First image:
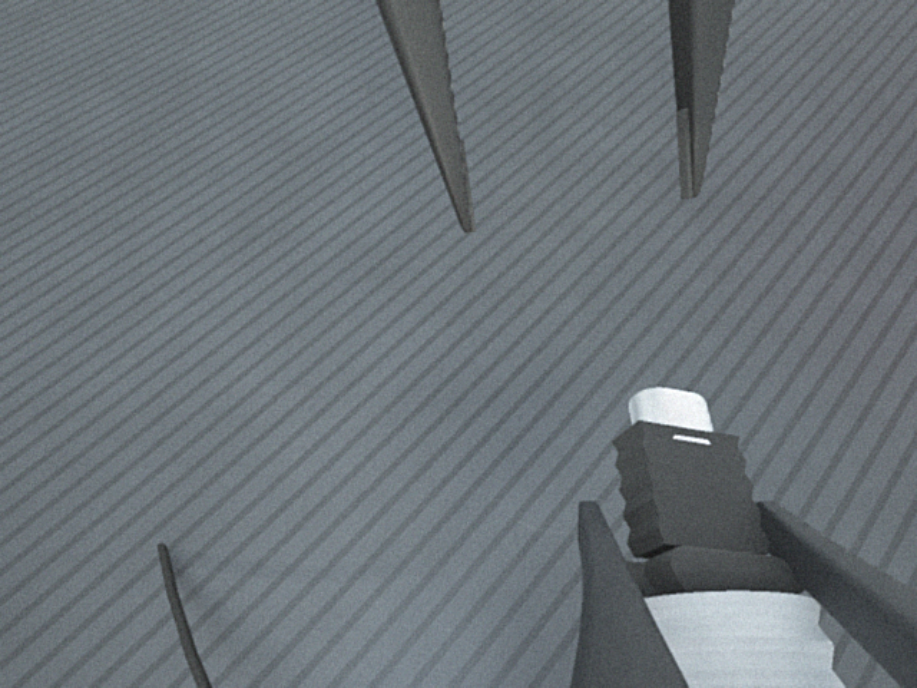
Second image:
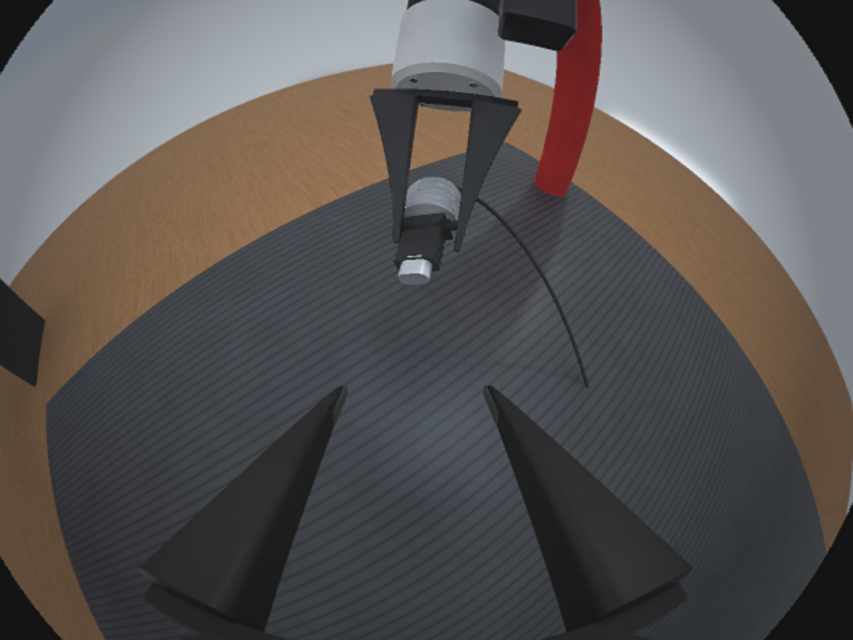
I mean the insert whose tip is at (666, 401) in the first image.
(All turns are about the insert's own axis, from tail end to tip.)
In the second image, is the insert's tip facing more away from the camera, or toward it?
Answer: toward
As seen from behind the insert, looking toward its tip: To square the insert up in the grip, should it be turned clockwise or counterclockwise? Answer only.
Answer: counterclockwise
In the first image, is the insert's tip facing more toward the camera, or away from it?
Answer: away
